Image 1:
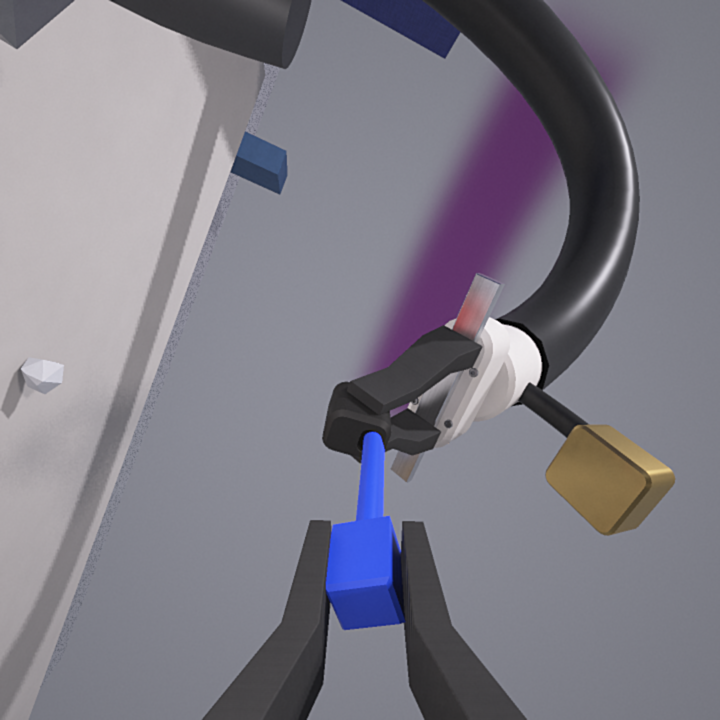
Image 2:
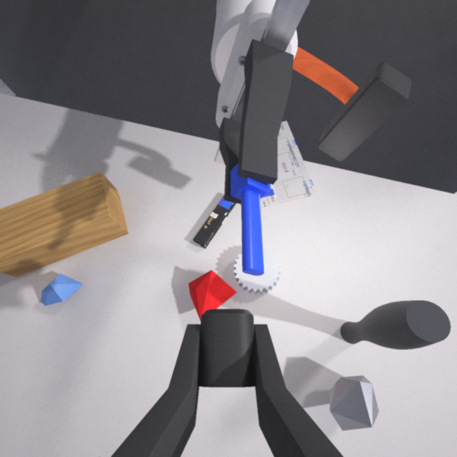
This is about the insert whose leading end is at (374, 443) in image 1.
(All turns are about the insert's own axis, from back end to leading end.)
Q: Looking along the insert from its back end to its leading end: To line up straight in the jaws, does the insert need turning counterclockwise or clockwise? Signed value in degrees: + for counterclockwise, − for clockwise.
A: -15
